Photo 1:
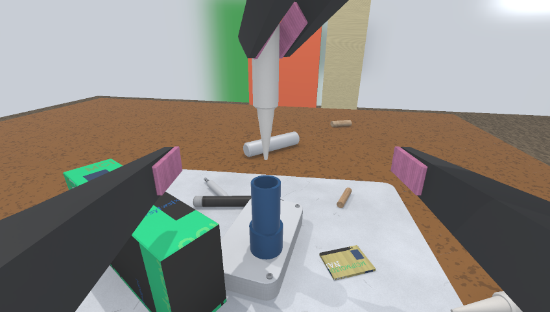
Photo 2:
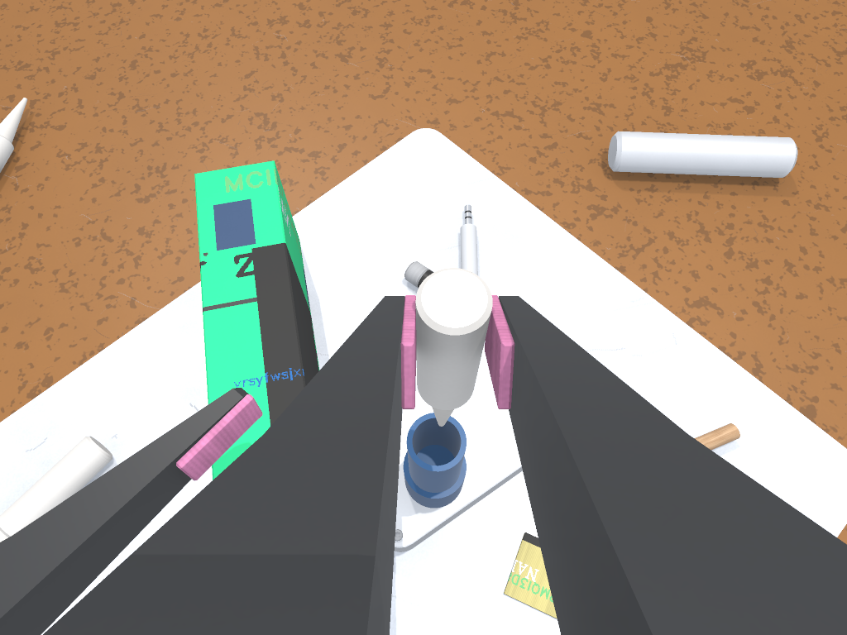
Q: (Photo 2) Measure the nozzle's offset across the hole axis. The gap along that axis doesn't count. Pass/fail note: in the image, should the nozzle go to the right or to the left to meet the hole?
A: To the left
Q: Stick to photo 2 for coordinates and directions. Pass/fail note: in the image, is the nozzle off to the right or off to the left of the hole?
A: Off to the right
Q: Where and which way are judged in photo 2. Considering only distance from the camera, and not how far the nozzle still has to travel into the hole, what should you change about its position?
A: Move it closer to the camera
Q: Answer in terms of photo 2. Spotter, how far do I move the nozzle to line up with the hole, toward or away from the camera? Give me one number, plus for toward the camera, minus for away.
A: +1 mm
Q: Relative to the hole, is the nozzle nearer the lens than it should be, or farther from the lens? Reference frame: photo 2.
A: Farther
